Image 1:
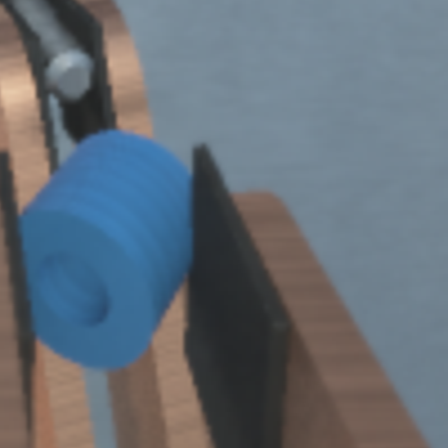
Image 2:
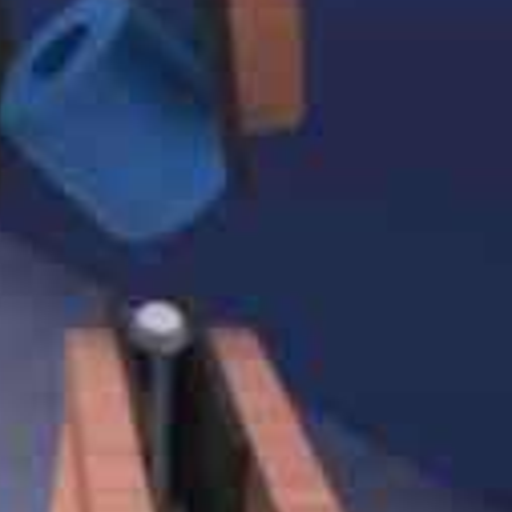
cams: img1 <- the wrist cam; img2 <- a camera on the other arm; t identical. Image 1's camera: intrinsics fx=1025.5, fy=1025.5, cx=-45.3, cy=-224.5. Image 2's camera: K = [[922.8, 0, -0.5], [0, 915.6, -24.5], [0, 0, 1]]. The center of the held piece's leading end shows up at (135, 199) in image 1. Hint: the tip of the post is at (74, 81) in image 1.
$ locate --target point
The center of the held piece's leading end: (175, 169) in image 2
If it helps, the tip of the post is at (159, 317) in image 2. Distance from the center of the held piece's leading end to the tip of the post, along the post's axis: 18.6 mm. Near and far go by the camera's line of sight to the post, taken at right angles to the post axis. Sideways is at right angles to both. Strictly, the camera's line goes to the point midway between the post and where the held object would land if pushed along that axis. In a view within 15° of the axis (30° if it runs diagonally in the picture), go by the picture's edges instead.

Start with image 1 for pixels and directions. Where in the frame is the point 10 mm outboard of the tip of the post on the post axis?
(104, 124)
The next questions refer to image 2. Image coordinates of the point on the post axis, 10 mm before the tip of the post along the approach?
(165, 229)
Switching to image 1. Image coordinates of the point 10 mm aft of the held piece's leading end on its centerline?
(94, 259)
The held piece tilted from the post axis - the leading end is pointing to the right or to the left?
right
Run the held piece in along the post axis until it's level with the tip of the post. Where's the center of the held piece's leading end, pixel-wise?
(75, 109)
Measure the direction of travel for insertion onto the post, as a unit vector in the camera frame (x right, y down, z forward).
[-0.20, -0.17, 0.96]
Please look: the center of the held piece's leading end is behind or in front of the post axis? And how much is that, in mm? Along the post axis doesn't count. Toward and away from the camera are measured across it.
behind, 3.1 mm
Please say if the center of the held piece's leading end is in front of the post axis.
no
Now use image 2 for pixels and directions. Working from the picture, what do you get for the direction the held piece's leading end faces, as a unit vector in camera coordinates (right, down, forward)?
[0.69, 0.69, 0.22]
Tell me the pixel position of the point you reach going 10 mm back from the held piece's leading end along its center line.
(94, 90)
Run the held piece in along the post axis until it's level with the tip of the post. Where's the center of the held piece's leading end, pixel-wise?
(163, 345)
